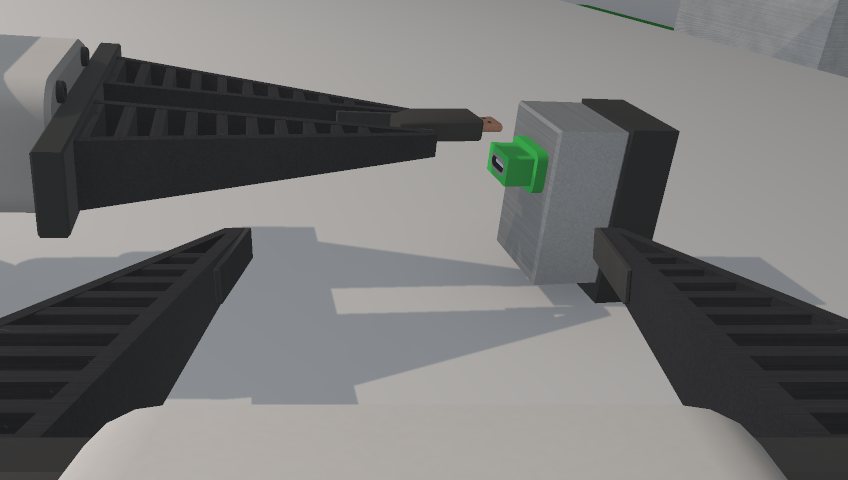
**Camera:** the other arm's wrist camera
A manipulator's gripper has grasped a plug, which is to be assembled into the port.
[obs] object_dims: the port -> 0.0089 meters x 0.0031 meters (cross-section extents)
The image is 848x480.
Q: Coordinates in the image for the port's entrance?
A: (497, 163)

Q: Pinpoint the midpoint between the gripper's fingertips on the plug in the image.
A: (426, 132)

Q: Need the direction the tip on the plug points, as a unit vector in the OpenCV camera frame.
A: [0.93, -0.06, 0.36]

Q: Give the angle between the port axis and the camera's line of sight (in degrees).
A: 67°

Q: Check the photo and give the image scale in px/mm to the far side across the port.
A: 1.3

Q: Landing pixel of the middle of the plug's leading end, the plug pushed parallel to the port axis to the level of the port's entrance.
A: (503, 124)

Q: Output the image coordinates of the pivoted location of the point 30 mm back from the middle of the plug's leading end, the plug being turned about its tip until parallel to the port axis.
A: (394, 122)

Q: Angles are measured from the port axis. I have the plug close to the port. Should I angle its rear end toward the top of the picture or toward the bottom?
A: Top

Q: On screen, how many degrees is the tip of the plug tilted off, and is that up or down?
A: 2°, up

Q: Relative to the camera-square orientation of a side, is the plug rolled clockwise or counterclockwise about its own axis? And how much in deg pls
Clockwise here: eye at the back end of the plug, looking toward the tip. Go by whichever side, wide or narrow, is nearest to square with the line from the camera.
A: clockwise, 18°

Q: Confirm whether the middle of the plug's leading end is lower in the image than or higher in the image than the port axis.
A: higher

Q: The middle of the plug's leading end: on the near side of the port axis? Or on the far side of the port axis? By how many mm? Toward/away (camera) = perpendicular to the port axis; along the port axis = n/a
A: near side, 4 mm

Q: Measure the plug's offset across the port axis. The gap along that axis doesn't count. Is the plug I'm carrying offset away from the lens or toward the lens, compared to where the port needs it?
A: It's offset toward the lens.

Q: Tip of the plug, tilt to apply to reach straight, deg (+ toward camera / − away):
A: 5°

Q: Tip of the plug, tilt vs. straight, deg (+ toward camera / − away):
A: -5°
